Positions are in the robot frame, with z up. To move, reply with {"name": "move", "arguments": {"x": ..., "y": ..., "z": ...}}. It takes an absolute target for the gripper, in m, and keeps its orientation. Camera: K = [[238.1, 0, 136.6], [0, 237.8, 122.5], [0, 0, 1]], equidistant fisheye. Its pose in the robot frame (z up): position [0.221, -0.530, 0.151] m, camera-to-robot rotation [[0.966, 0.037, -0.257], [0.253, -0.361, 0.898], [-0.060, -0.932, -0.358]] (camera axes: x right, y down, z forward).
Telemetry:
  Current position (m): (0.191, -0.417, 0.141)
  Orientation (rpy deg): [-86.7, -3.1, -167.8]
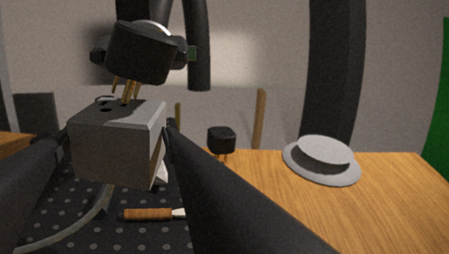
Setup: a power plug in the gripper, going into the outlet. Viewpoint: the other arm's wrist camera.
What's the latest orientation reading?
[-86.7, -3.1, -167.8]
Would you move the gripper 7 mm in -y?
{"name": "move", "arguments": {"x": 0.191, "y": -0.424, "z": 0.141}}
